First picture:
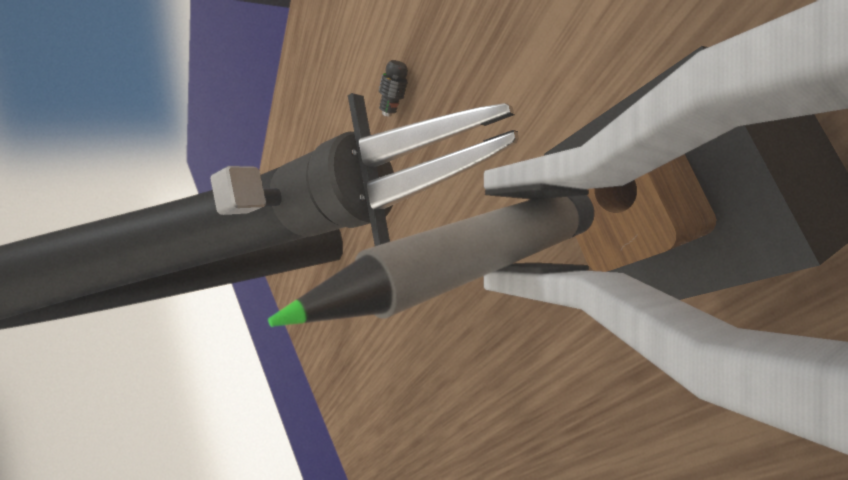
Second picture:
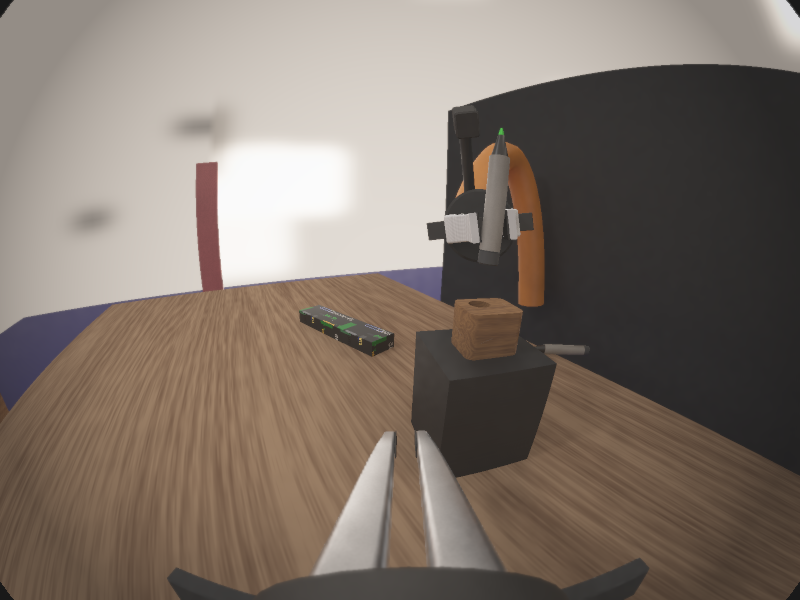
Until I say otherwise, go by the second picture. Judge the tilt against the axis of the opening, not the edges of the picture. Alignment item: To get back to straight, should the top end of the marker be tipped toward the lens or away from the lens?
The top end should be tipped 3° toward the lens.
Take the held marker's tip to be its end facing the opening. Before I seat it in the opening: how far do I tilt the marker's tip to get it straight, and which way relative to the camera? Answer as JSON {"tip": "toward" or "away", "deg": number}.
{"tip": "away", "deg": 3}
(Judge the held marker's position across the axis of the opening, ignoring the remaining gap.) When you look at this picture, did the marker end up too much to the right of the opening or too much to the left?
right
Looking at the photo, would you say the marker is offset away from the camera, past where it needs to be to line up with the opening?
Yes
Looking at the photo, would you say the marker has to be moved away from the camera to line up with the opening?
No
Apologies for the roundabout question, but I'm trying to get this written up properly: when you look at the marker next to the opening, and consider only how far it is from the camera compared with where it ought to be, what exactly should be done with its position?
Move it closer to the camera
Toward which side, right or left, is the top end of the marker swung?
right
